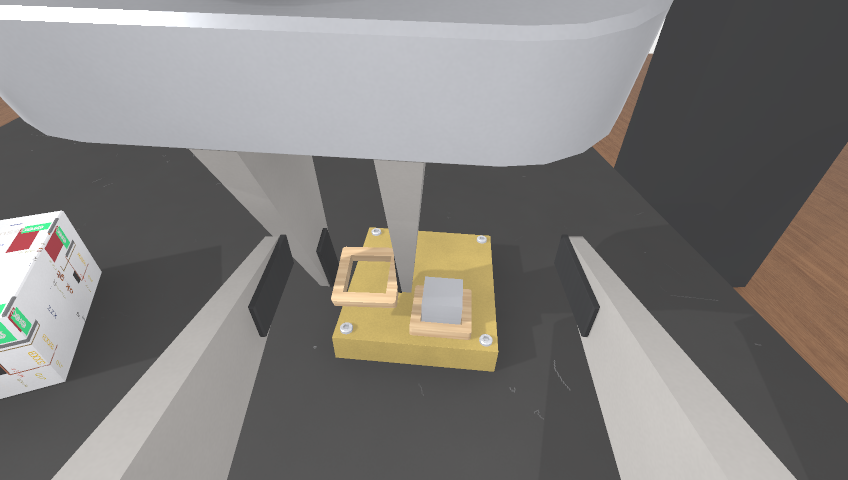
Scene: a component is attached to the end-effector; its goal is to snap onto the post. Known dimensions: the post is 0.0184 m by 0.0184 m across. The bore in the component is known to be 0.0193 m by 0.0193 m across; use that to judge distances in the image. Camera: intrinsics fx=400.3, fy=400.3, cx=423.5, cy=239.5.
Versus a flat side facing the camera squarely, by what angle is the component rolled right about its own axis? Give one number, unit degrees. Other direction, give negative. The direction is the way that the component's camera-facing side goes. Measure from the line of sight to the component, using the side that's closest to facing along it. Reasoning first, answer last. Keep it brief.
Across its bottom, its midline runs from (339, 278) to (400, 280)
Square to the camera, that would run from (340, 290) to (398, 268)
So it's rolled about 26° left
=> -26

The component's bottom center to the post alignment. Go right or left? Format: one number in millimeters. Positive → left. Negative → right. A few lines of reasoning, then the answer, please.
Bottom at (369, 279), post at (443, 291)
Gap along the axis ≈ 5.3 mm
Pushed straight on, it lands at (370, 287)
Its miss has a component of 72.6 px left
Scale that way ≈ 2.13 px/mm
Offset = 72.6 / 2.13 = 34.1 mm
=> -34.1

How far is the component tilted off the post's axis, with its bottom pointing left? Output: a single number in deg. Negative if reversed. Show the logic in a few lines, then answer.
Bottom at (369, 279)
10 mm back along its center line: (365, 267)
If it were straight, that would be at (368, 262)
The difference has a component of 2.4 px left
At about 2.26 px/mm, that's 2.4 / 2.26 = 1.1 mm
Its back end leans asin(1.1 / 10) = 6° that way, so its bottom points right
=> -6

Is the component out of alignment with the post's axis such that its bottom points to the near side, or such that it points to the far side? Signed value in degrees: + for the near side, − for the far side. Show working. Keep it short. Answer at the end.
Bottom at (369, 279)
10 mm back along its center line: (365, 267)
If it were straight, that would be at (368, 262)
The difference has a component of 4.4 px to the near side
At about 1.49 px/mm, that's 4.4 / 1.49 = 3.0 mm
Its back end leans asin(3.0 / 10) = 17° that way, so its bottom points to the far side
=> -17

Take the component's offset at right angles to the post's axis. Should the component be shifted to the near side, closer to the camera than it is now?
Yes

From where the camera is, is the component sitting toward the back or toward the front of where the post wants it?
back

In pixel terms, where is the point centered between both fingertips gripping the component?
(368, 279)

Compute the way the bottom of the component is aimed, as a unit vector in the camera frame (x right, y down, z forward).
[0.07, 0.58, 0.81]
